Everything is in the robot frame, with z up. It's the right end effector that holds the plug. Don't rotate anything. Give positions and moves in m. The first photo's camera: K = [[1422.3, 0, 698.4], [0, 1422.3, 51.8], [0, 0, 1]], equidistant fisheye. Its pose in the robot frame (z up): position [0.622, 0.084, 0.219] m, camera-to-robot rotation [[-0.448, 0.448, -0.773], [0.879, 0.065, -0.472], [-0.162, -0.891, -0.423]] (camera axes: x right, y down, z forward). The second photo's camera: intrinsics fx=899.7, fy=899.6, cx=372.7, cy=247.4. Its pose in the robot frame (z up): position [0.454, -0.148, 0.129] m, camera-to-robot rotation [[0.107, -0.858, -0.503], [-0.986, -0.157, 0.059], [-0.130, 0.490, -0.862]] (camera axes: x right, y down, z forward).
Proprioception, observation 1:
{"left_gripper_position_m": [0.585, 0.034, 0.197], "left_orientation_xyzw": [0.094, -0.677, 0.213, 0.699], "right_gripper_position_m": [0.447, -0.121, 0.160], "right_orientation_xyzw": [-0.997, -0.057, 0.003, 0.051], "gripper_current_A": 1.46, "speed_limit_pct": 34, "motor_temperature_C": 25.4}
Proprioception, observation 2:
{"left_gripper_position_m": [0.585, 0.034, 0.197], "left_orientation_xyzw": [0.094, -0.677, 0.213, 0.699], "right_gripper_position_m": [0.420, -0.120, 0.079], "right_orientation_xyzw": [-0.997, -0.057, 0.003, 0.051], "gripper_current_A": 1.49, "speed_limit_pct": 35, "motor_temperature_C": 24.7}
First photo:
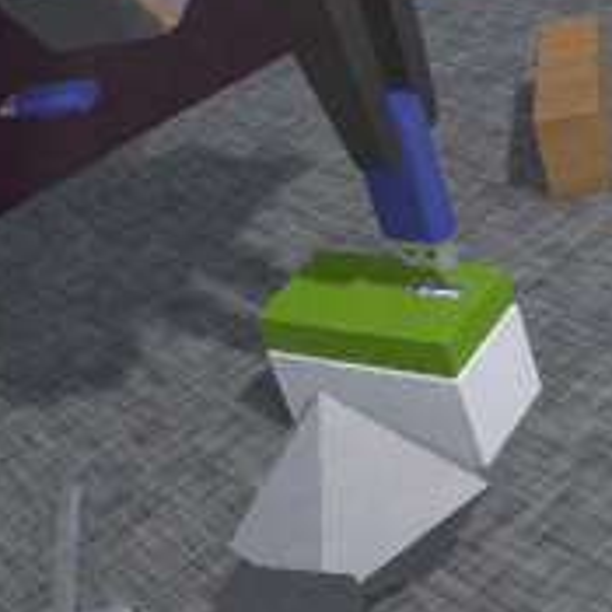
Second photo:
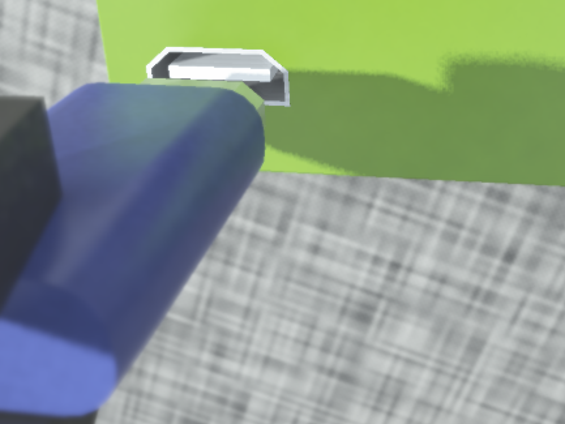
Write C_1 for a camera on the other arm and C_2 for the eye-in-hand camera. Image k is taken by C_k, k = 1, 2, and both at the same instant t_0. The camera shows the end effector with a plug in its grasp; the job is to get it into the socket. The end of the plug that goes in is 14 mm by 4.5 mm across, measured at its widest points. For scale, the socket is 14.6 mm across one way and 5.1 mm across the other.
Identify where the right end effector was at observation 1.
[0.447, -0.121, 0.160]
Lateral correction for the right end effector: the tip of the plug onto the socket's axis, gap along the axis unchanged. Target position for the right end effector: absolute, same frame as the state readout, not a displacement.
[0.420, -0.120, 0.079]
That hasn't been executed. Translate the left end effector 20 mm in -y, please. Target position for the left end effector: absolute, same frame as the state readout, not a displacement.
[0.585, 0.014, 0.197]
